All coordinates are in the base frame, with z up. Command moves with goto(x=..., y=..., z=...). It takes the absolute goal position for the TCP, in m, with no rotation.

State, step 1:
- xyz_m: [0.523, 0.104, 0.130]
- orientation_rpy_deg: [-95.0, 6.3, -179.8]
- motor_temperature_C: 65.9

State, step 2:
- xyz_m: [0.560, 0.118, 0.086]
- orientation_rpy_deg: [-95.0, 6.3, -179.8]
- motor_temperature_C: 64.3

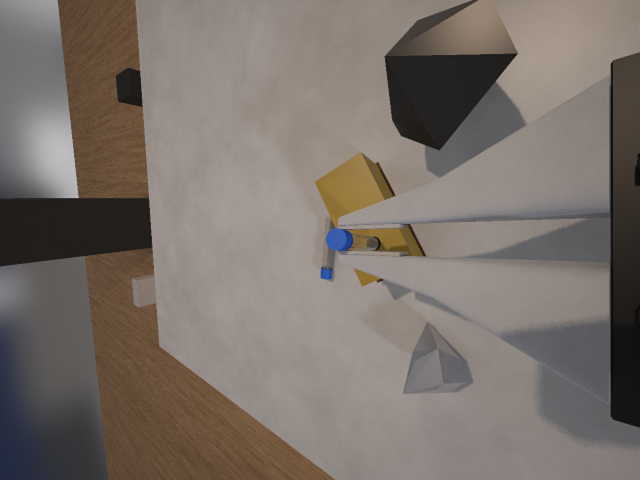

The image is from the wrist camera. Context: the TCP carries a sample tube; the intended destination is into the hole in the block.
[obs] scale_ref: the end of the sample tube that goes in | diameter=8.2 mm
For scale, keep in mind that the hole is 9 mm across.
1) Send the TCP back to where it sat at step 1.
goto(x=0.523, y=0.104, z=0.130)
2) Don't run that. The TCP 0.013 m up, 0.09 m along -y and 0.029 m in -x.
goto(x=0.531, y=0.028, z=0.099)
